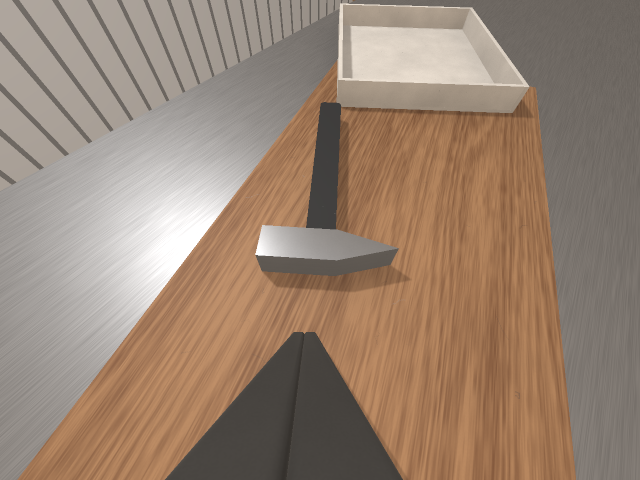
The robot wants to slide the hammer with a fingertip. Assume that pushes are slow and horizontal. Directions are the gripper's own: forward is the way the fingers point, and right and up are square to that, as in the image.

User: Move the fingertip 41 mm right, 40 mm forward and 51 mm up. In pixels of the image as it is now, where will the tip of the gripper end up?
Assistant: (371, 235)

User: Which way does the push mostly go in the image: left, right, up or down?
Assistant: up

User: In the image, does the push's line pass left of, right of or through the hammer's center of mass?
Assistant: Right of it

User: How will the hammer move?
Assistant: It slides, and turns counterclockwise by about 25° (seen from above).

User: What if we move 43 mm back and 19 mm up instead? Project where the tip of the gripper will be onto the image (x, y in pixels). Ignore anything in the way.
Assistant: (297, 346)

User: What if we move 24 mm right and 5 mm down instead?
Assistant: (351, 349)

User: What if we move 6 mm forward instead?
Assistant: (305, 334)
